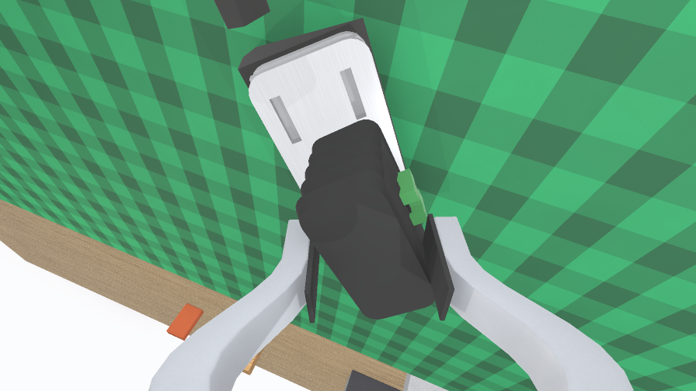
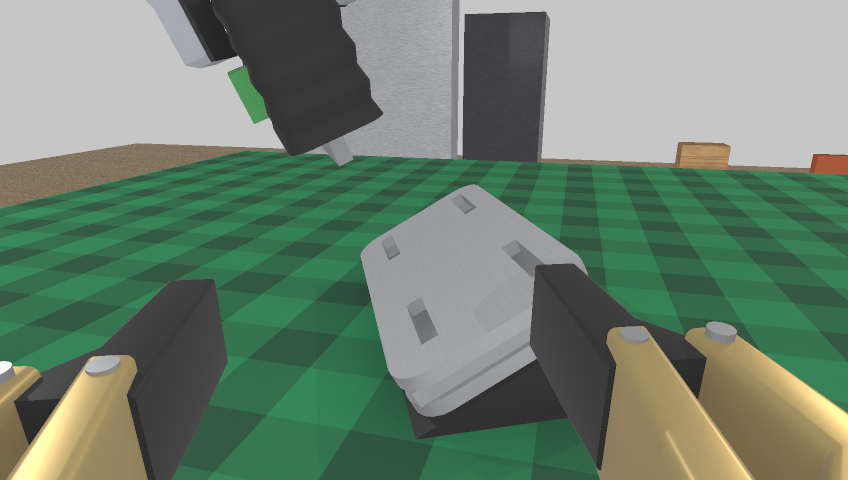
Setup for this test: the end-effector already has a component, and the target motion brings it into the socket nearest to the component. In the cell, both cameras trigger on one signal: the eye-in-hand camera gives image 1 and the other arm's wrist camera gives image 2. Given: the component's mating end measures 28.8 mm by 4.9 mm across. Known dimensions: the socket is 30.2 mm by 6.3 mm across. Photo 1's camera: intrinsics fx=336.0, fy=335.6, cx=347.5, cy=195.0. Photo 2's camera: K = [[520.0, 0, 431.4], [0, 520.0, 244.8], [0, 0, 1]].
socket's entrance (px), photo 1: [353, 95]
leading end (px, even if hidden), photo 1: [369, 174]
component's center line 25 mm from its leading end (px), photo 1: [370, 207]
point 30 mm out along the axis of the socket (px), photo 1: [362, 117]
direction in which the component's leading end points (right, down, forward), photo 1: [0.03, -0.56, 0.83]
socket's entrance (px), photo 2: [421, 319]
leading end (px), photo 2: [337, 154]
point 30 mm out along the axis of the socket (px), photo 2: [376, 250]
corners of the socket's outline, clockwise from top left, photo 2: [406, 305], [420, 296], [438, 334], [421, 344]
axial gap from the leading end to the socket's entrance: 61.0 mm
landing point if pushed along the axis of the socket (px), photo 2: [427, 296]
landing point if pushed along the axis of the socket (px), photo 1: [351, 117]
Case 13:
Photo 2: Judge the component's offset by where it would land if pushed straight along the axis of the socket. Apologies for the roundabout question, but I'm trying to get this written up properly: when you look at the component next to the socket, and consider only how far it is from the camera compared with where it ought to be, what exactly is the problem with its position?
It's too far from the camera
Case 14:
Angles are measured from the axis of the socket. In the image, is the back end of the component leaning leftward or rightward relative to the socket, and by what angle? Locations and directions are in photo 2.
Rightward, 7°
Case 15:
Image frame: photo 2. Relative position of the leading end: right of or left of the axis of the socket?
right
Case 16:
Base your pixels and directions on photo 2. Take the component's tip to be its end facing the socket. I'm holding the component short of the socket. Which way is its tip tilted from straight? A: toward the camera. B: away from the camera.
B
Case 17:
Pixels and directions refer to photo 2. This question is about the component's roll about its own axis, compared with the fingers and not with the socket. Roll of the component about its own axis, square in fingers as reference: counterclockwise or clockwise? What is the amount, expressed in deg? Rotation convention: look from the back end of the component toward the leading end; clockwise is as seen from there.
25° counterclockwise
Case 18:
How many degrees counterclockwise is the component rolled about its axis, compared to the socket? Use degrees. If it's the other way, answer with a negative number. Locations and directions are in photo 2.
7
